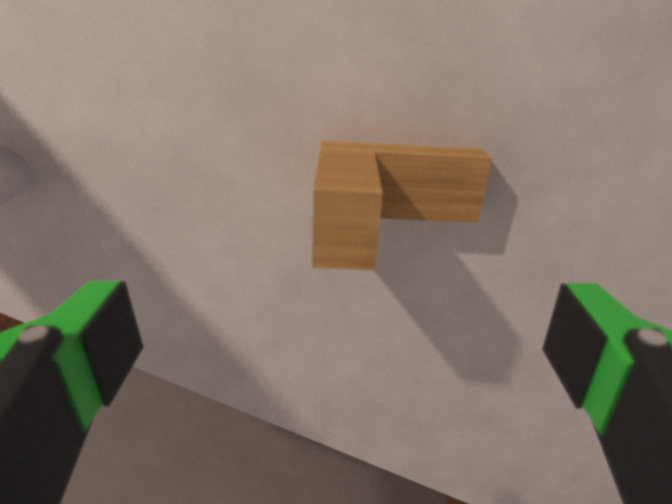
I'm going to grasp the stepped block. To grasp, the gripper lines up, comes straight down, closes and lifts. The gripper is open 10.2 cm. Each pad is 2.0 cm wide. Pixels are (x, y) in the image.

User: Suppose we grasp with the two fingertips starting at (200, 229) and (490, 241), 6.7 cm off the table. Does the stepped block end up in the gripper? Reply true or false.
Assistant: false
